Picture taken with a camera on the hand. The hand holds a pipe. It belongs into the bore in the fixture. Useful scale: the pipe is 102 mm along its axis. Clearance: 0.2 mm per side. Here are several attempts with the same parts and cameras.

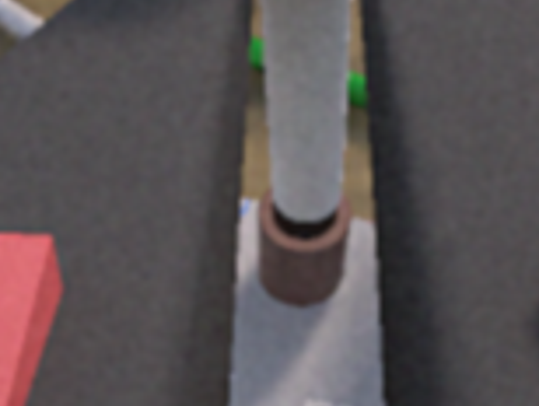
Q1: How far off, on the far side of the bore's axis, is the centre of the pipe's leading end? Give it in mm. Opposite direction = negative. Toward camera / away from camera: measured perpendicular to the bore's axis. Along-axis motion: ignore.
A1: -3.0
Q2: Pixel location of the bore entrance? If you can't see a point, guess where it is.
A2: (304, 212)
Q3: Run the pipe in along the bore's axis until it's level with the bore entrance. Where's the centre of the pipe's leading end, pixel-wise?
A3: (304, 227)
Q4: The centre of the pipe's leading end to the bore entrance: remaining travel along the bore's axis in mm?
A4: 10.8 mm

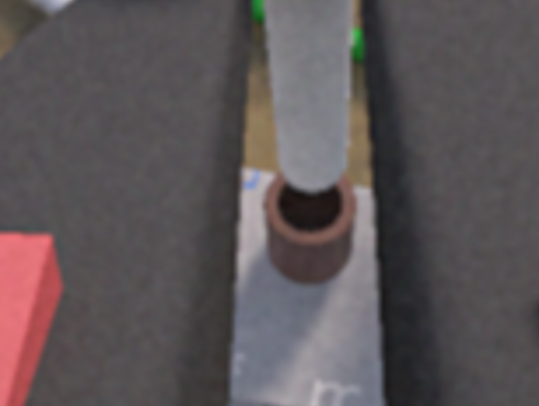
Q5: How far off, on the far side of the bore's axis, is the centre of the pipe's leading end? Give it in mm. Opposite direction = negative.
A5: 2.6
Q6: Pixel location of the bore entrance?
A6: (310, 202)
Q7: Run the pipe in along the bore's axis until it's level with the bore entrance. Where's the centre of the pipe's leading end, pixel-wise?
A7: (312, 188)
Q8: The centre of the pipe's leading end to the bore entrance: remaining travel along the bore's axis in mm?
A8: 10.8 mm

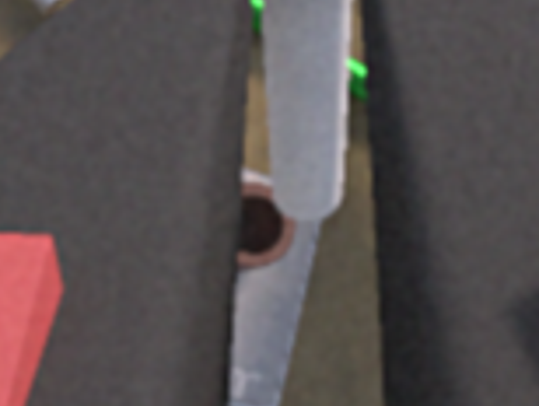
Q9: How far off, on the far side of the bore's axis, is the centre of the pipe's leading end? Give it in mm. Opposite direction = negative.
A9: 1.0
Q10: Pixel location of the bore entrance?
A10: (254, 224)
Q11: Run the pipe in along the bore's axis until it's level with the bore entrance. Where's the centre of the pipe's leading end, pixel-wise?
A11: (255, 211)
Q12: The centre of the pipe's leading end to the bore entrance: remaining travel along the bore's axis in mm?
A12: 26.1 mm

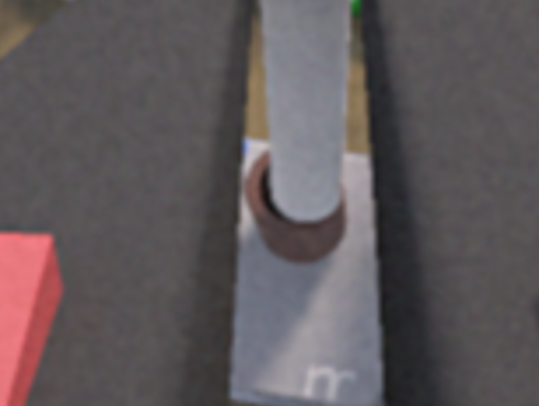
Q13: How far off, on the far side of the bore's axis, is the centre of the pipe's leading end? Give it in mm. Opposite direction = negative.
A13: -1.5
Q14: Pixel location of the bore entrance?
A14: (293, 187)
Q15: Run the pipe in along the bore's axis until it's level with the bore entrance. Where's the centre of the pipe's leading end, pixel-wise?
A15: (307, 193)
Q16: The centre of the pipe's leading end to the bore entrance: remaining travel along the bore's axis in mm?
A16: 1.3 mm

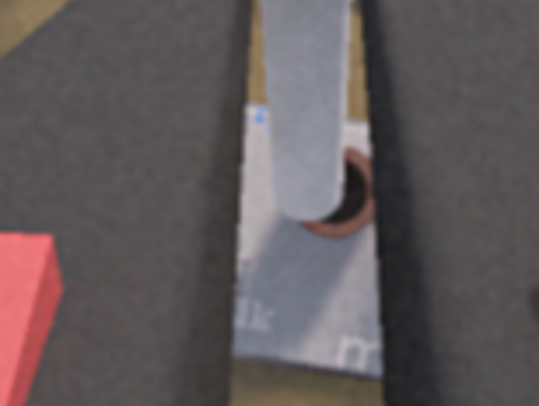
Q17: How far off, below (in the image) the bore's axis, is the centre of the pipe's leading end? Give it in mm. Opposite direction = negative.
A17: 0.3
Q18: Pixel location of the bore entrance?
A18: (335, 191)
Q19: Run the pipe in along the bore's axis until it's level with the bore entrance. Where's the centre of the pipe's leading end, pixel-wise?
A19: (308, 193)
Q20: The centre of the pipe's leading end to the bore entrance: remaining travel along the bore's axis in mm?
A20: Unclear when looking along the axis: about 0 to 16 mm. A side view would help.

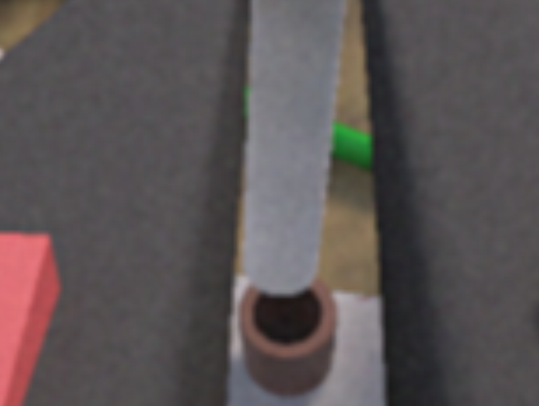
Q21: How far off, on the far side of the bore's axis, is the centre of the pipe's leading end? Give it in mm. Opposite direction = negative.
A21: 2.3
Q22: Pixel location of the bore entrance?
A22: (287, 312)
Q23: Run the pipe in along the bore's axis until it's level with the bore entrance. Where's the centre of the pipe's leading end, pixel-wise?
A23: (281, 299)
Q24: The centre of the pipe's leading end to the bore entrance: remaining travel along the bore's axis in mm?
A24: 12.5 mm

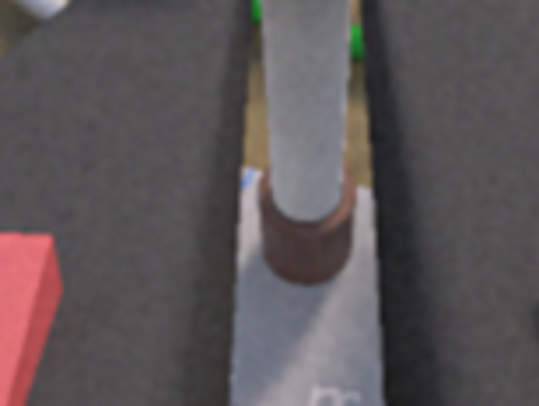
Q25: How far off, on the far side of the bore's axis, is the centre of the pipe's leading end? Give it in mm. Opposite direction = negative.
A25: 0.0
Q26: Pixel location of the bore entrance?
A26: (306, 191)
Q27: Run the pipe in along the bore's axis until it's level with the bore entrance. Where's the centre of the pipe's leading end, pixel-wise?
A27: (306, 191)
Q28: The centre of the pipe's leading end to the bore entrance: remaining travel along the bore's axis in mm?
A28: 0.2 mm
